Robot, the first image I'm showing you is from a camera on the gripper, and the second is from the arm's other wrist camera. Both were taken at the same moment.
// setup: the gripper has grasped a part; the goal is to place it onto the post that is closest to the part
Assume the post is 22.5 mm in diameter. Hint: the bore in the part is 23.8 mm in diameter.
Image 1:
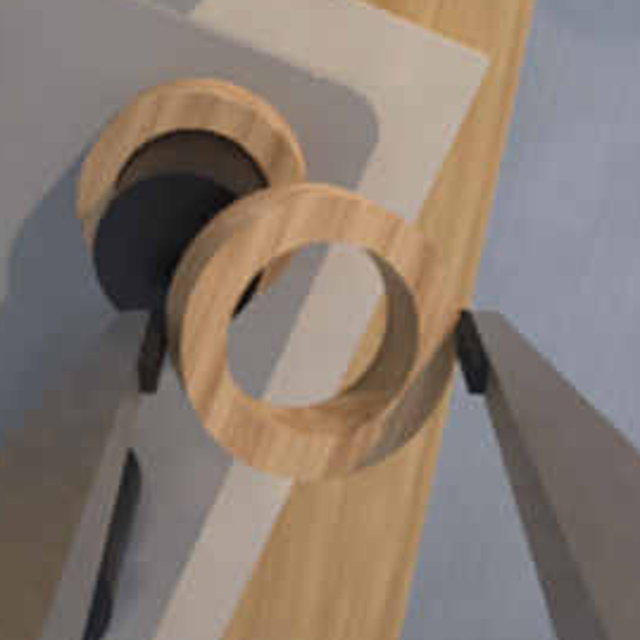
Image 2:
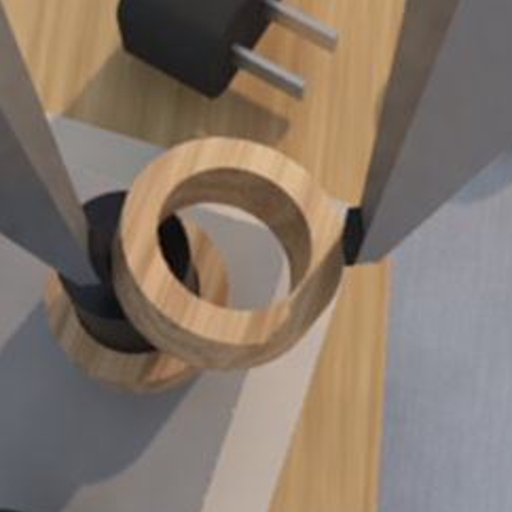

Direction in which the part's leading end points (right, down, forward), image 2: [-0.21, 0.39, 0.90]
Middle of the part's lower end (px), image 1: (298, 315)
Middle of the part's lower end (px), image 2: (218, 269)
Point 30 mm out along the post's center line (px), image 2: (97, 186)
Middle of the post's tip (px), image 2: (122, 254)
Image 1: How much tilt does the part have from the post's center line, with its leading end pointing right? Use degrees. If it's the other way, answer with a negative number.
-14.3
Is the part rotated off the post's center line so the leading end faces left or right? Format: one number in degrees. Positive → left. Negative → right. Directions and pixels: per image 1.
+14.3
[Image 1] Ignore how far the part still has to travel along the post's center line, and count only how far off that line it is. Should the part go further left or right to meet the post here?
left
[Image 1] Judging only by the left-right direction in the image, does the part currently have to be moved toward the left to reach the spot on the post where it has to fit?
Yes
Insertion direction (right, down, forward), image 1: [0.00, -0.24, 0.97]
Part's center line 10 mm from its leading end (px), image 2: (233, 241)
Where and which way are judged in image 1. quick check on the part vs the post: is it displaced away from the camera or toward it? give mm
away from the camera, 3.9 mm
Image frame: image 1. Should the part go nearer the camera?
Yes
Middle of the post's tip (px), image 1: (178, 255)
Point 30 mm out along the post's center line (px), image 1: (152, 349)
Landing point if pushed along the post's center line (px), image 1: (298, 298)
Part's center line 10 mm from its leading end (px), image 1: (321, 337)
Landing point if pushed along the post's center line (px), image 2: (219, 281)
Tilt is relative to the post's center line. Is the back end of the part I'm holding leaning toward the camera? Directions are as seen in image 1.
Yes.
